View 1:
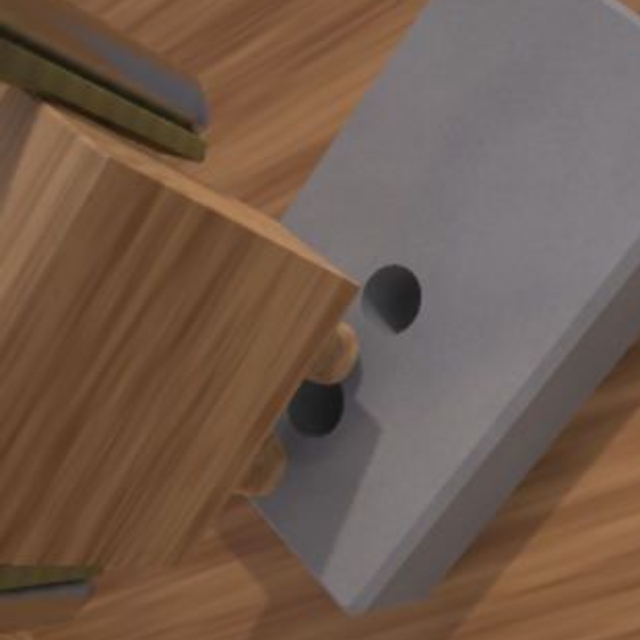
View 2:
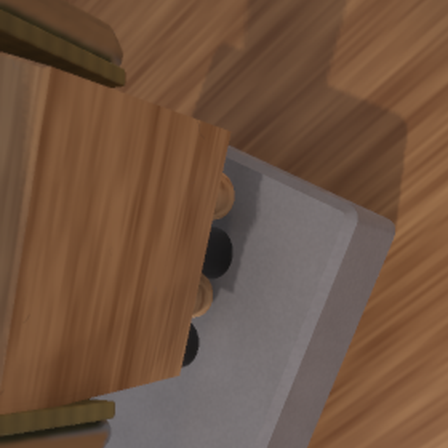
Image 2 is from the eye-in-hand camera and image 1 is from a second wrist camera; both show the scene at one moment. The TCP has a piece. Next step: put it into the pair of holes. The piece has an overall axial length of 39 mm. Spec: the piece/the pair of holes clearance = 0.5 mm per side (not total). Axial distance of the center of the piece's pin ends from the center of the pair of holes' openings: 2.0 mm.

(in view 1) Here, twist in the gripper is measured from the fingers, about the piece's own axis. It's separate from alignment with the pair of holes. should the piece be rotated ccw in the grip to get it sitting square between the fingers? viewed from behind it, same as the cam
yes
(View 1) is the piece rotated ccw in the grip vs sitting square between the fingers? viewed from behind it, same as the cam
no
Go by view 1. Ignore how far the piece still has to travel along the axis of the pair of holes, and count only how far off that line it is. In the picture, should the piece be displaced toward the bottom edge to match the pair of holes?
No
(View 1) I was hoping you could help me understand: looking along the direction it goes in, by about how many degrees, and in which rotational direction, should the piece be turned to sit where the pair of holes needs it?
7° clockwise
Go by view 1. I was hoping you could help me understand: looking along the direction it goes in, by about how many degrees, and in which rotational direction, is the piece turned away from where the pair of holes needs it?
7° counterclockwise
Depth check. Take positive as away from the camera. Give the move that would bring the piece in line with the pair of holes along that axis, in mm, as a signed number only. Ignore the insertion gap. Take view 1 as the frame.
-5
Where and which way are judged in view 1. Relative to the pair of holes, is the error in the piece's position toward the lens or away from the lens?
Away from the lens
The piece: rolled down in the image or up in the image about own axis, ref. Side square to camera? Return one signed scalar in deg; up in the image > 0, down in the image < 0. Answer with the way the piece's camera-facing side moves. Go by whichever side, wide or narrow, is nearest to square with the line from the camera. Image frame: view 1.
-21
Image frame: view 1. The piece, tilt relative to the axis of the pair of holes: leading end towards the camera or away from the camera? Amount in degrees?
towards, 4°
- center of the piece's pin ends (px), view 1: [300, 410]
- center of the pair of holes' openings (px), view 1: [352, 352]
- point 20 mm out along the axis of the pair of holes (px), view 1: [226, 318]
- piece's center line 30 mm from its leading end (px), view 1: [54, 344]
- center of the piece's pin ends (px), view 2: [204, 244]
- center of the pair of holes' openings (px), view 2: [194, 298]
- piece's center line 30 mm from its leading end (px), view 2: [34, 235]
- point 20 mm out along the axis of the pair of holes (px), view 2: [87, 293]
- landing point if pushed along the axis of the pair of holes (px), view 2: [212, 246]
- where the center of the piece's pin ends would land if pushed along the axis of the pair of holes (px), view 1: [311, 411]
